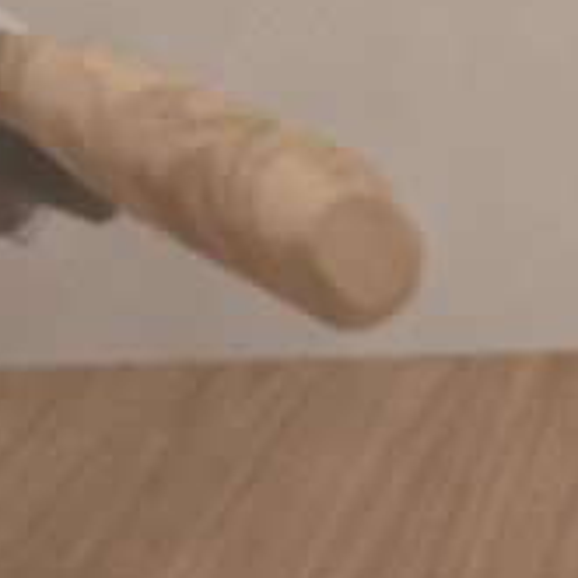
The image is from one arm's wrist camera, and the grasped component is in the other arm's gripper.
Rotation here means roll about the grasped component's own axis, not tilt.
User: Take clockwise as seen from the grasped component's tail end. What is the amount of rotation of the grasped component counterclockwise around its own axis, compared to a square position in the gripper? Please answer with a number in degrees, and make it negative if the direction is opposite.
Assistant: 15

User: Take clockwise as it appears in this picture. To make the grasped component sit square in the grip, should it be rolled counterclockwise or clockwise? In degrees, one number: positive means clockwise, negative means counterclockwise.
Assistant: -15
